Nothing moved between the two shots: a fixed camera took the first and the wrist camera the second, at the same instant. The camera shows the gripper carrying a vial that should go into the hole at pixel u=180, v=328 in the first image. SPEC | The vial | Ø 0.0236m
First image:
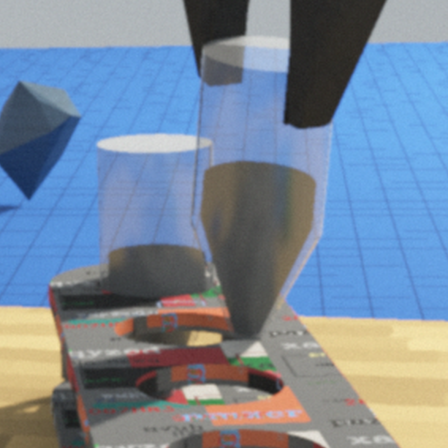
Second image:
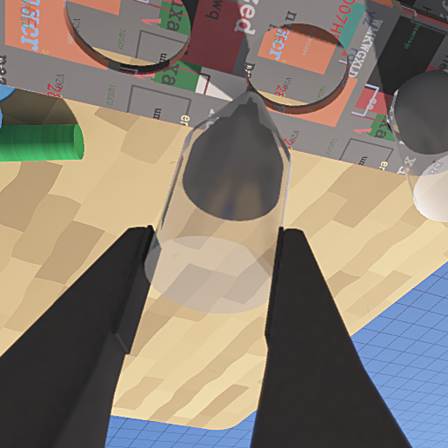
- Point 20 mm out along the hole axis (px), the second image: (306, 124)
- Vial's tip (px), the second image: (250, 101)
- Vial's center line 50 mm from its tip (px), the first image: (268, 72)
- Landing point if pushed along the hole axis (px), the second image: (250, 100)
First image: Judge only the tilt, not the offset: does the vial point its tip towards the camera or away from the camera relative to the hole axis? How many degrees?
Away, 9°
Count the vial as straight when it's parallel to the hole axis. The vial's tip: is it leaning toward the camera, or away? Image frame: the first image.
away
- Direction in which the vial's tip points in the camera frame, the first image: [-0.04, 0.96, 0.29]
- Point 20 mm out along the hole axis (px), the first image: (178, 224)
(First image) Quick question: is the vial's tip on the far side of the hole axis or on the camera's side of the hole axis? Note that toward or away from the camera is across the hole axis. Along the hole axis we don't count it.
Camera's side
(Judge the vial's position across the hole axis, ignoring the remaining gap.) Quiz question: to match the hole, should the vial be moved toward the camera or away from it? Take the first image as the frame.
Away from it
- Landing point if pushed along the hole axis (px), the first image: (246, 337)
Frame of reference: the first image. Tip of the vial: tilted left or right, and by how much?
Left by 5°
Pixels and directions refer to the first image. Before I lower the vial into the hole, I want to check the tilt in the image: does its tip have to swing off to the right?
Yes
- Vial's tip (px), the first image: (246, 334)
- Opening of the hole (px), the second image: (298, 72)
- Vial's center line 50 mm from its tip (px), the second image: (215, 263)
